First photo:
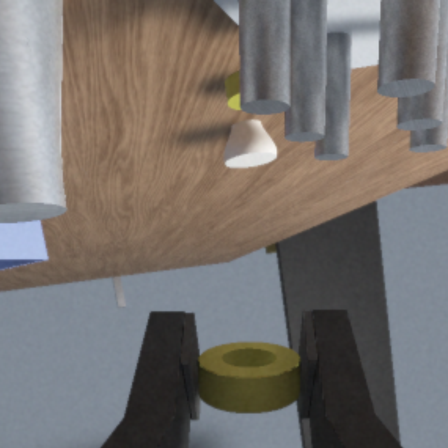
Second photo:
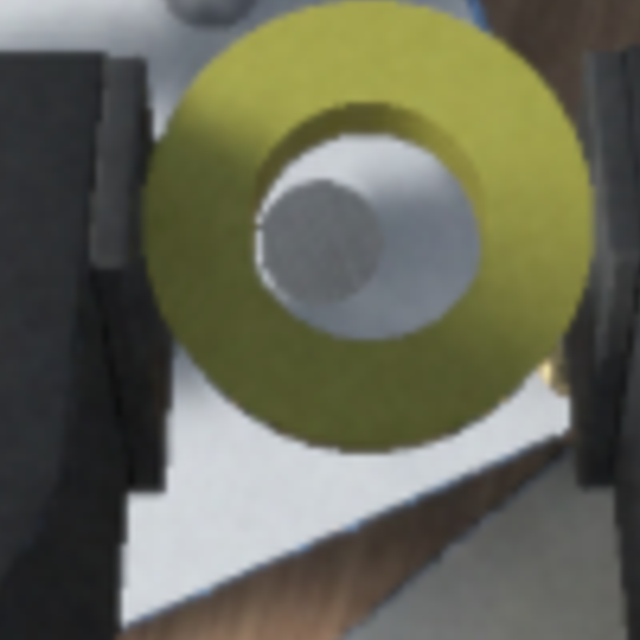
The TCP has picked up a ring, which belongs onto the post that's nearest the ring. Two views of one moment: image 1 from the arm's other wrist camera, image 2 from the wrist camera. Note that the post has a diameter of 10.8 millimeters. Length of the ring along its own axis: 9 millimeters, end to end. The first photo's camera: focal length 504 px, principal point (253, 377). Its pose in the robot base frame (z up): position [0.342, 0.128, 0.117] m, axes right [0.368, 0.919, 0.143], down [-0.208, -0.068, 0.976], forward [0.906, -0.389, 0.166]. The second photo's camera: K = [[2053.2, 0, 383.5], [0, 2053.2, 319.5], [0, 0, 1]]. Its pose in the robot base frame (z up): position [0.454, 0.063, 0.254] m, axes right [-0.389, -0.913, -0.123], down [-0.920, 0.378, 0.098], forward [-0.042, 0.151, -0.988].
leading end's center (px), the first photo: (249, 357)
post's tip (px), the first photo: (264, 107)
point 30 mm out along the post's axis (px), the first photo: (265, 249)
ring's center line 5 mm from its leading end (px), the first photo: (249, 376)
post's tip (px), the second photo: (320, 242)
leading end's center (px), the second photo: (367, 245)
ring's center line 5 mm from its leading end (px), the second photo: (368, 231)
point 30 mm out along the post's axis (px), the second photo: (311, 243)
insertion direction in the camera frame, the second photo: [-0.01, -0.04, 1.00]
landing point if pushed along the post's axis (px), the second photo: (367, 243)
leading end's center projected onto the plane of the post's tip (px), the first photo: (246, 107)
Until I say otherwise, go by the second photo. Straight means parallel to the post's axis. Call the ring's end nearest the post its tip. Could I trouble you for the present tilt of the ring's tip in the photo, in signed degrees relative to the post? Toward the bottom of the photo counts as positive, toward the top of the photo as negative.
+9°
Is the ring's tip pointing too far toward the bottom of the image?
Yes
